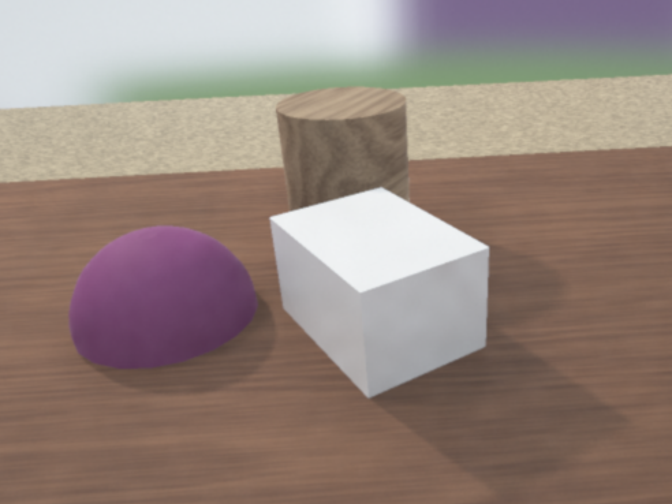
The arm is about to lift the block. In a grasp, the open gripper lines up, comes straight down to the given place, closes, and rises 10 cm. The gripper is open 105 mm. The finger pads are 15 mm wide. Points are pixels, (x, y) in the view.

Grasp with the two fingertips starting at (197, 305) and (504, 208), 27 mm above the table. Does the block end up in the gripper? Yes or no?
Yes
